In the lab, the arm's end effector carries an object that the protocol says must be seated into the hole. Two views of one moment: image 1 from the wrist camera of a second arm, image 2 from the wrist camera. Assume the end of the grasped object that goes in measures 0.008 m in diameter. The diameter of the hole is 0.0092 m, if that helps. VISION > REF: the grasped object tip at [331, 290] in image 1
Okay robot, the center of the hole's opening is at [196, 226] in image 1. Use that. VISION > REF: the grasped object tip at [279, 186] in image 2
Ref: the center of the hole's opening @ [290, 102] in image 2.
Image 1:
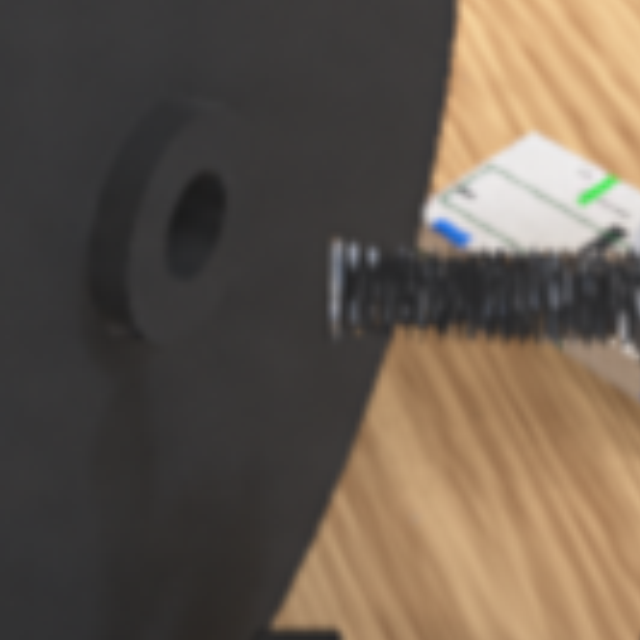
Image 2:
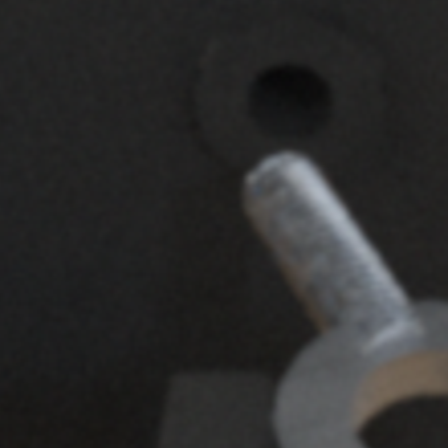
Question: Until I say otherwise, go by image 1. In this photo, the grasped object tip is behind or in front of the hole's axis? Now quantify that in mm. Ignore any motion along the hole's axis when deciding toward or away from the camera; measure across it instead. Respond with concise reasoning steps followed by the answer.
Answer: Image 1: tip at [331, 290], hole at [196, 226]
Image 2: tip at [279, 186], hole at [290, 102]
Let g be the gap along the axis, d the offset away from image 1's camera, and s the offset downward in image 1
s ≈ 1.8 mm
In image 1 it looks 11.3 mm out along the axis: 0.89 g + 0.45 d = 11.3
In image 2 it looks 0.1 mm across the axis (right is positive): 0.79 d - 0.61 s = 0.1
Solving: g = 11.9 mm, d = 1.5 mm
Final answer: 1.5 mm behind
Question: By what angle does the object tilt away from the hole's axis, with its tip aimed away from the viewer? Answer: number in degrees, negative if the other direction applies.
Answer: -21
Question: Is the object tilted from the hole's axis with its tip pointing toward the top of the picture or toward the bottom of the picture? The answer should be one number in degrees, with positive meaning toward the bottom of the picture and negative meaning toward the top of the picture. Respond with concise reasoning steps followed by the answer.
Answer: Tip at [331, 290]
20 mm back along its center line: [588, 297]
If it were straight, that would be at [573, 363]
The difference has a component of 69.0 px toward the top of the picture
At about 13.31 px/mm, that's 69.0 / 13.31 = 5.2 mm
Its back end leans asin(5.2 / 20) = 15° that way, so its tip points toward the bottom of the picture
Final answer: 15
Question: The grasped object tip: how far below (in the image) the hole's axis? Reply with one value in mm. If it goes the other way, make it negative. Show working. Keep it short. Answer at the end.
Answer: Tip at [331, 290], hole at [196, 226]
Gap along the axis ≈ 12.0 mm
Pushed straight in, it lands at [197, 250]
Its miss has a component of 22.7 px toward the bottom of the picture
Scale that way ≈ 12.8 px/mm
Offset = 22.7 / 12.8 = 1.8 mm
Final answer: 1.8
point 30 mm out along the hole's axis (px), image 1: [550, 330]
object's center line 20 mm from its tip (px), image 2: [361, 311]
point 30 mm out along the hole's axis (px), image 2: [267, 278]
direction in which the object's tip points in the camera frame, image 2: [-0.43, -0.42, 0.80]
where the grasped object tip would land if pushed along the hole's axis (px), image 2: [288, 121]
